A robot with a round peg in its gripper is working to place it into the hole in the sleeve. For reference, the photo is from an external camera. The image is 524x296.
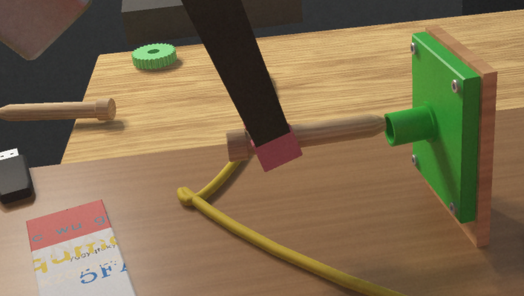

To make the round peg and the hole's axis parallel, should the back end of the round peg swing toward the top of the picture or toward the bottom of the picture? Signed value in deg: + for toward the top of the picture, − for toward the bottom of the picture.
-3

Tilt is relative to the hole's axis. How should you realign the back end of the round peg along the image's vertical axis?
Tilt it down

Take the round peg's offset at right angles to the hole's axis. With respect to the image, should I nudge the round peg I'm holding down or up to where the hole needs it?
down

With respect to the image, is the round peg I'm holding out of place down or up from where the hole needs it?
up

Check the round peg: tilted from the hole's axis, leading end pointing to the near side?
yes

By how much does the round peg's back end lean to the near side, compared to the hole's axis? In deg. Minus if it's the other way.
-5

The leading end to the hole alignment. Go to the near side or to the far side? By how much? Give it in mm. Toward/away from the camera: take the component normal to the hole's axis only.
0 mm

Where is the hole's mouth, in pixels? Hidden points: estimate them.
(389, 130)

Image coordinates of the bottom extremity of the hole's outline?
(391, 142)

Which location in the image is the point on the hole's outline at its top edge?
(386, 117)

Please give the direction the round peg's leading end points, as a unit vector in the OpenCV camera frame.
[0.97, -0.13, 0.20]

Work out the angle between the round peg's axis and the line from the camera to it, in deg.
77

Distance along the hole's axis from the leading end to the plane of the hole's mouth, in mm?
1 mm

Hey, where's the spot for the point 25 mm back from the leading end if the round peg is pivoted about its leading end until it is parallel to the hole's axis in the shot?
(333, 133)

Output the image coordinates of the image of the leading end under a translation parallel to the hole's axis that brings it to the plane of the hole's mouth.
(387, 122)

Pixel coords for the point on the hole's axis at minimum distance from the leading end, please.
(386, 130)
